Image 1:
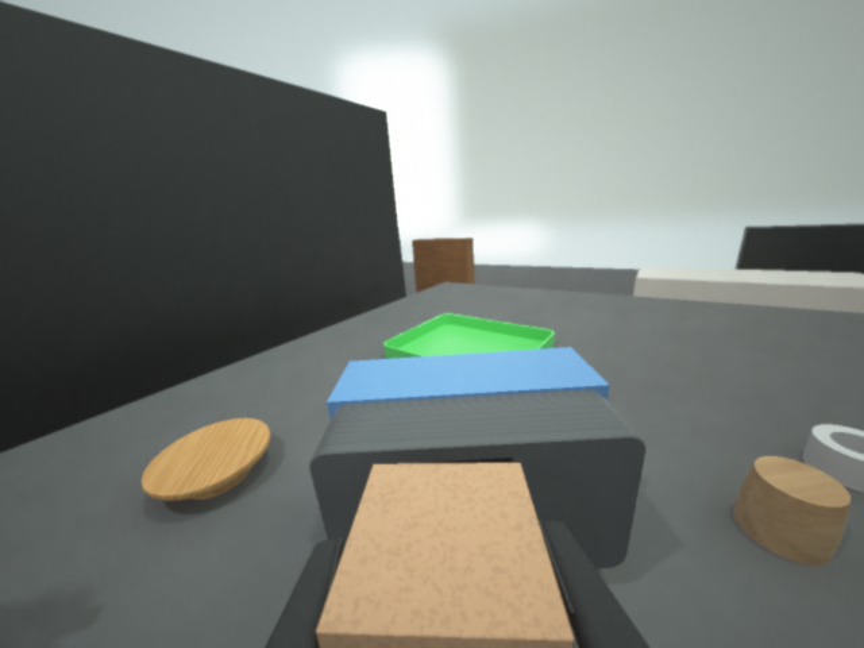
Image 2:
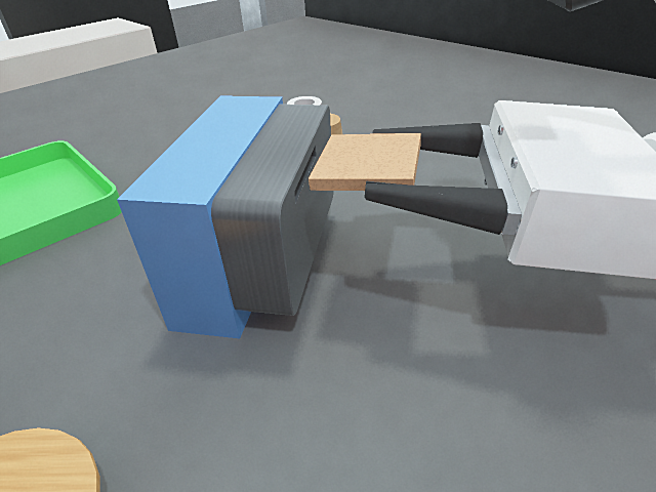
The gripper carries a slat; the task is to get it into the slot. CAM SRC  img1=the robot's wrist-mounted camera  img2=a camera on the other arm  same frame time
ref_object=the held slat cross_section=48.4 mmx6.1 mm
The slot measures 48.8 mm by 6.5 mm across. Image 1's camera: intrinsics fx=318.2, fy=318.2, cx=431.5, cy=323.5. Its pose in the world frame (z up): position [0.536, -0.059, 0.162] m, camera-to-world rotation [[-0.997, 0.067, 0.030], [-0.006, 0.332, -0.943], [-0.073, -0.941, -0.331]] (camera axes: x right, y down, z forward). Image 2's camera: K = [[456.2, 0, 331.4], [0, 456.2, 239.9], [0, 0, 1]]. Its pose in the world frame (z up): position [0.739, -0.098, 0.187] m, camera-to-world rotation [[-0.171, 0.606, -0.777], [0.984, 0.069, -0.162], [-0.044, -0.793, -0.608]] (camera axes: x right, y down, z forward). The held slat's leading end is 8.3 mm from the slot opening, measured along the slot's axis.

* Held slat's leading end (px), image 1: (446, 471)
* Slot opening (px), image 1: (445, 468)
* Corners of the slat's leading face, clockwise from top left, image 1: (373, 463), (520, 462), (519, 478), (375, 479)
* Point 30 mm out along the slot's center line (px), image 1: (449, 551)
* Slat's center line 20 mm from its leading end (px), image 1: (444, 522)
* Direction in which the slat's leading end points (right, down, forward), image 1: [0.06, -0.26, 0.96]
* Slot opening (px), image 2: (306, 172)
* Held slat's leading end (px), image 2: (321, 160)
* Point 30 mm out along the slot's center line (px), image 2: (364, 175)
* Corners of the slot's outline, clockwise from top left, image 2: (315, 145), (316, 156), (295, 203), (294, 191)
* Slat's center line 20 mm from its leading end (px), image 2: (360, 160)
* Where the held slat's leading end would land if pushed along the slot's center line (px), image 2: (305, 159)
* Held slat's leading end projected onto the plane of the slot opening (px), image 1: (445, 453)
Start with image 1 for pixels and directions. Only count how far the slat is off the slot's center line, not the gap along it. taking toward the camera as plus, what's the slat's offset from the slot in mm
+7.0 mm
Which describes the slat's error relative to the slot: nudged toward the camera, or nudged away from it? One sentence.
It's nudged toward the camera.
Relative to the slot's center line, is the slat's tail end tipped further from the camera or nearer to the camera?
Nearer
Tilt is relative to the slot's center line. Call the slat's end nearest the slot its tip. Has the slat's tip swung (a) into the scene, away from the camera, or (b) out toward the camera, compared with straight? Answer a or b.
a
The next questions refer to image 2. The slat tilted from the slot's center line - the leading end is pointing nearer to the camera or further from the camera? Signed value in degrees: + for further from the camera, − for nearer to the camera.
5
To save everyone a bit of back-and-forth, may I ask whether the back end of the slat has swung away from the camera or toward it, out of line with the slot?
Toward
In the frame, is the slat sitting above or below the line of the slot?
Above
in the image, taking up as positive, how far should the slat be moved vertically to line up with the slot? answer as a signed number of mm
-6.3 mm
